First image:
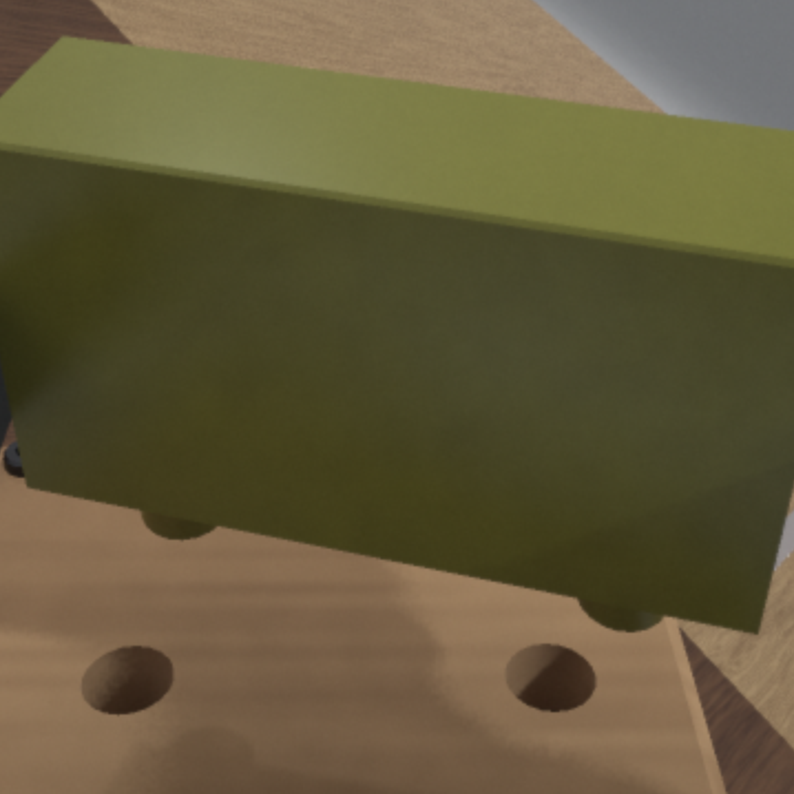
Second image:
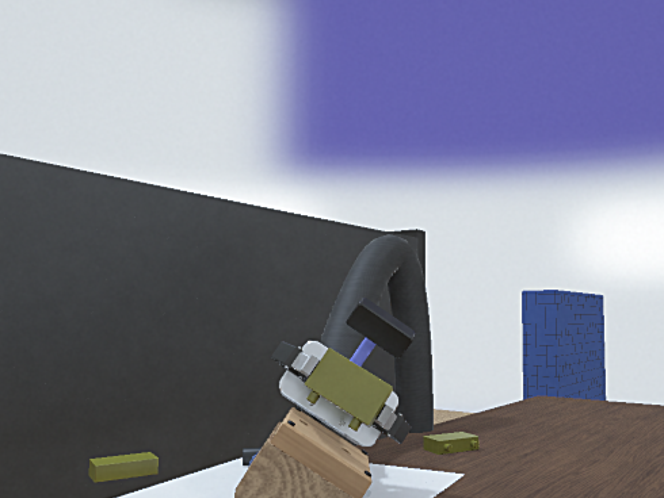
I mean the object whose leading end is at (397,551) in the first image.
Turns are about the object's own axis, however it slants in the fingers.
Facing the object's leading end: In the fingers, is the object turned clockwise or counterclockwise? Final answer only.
counterclockwise
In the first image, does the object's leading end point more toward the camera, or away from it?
away
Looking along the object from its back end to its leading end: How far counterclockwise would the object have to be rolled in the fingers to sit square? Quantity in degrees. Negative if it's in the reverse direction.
14
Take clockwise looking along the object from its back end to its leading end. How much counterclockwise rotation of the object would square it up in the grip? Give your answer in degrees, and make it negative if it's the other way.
14
